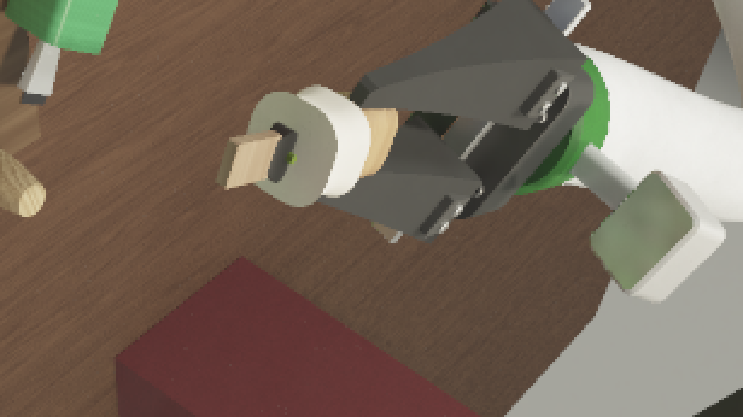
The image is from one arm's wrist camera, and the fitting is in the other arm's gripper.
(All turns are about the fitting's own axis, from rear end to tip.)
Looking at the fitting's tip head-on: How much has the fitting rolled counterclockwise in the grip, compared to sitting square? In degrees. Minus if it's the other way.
+16

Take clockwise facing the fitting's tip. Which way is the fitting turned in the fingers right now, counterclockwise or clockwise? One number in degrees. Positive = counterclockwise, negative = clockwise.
+16
